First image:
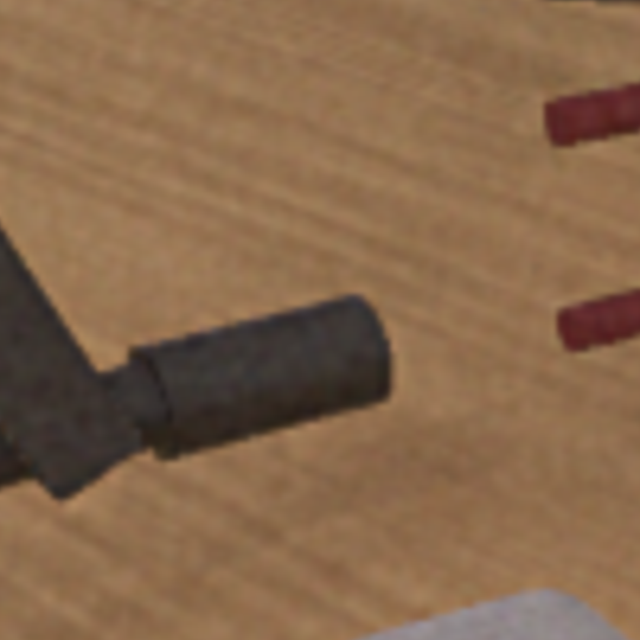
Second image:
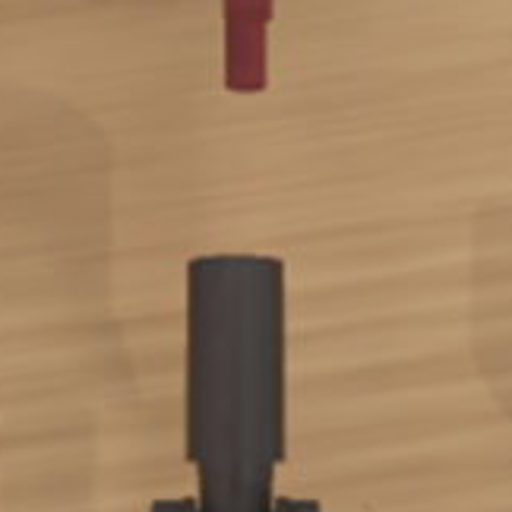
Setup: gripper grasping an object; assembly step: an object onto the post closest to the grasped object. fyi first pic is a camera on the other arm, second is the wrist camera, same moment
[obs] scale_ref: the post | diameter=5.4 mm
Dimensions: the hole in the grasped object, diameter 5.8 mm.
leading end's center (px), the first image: (369, 348)
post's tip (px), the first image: (568, 330)
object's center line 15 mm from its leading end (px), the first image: (232, 383)
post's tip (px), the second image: (245, 86)
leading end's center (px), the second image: (235, 260)
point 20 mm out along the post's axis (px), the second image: (246, 242)
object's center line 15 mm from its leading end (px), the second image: (235, 386)
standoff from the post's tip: 22.7 mm
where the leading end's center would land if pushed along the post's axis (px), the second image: (235, 79)
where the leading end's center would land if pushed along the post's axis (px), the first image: (560, 301)
